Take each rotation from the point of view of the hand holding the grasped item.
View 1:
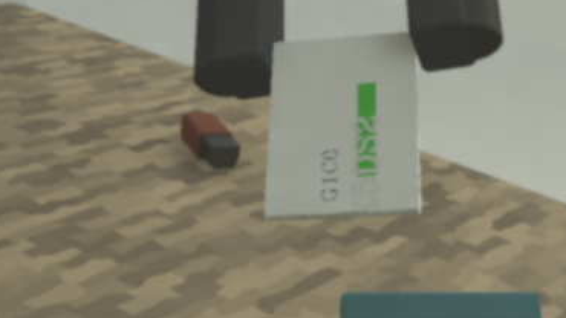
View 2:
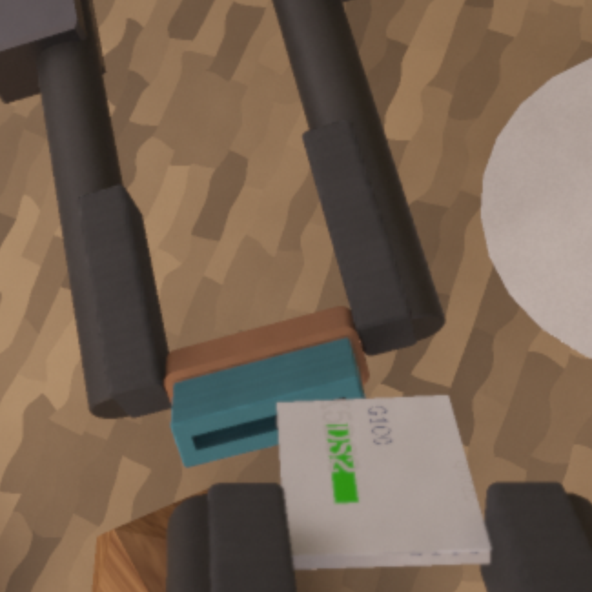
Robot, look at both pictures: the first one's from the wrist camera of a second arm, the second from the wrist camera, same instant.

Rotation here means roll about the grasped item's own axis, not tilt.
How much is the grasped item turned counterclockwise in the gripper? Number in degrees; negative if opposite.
4.3
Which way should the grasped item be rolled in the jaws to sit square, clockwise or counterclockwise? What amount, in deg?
clockwise, 4.3 degrees
